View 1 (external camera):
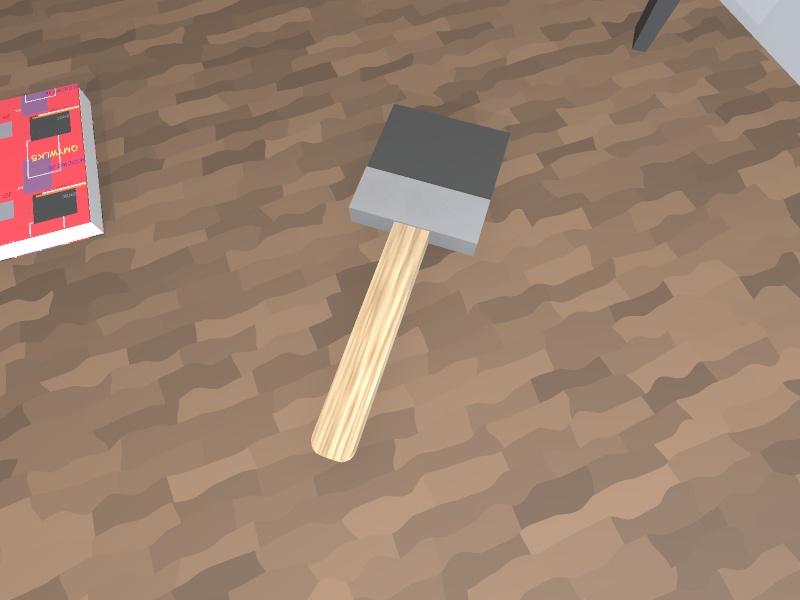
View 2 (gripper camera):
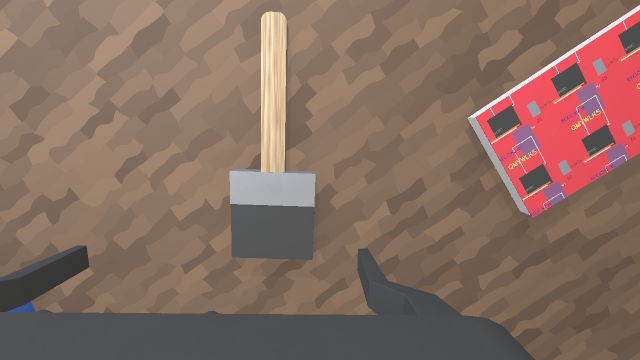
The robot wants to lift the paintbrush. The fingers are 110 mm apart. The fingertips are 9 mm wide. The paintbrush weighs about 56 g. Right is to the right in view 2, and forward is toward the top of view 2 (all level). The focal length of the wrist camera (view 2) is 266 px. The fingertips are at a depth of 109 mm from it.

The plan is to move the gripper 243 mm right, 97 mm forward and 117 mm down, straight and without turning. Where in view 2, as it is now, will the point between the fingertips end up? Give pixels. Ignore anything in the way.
[577, 73]

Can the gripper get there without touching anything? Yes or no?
No
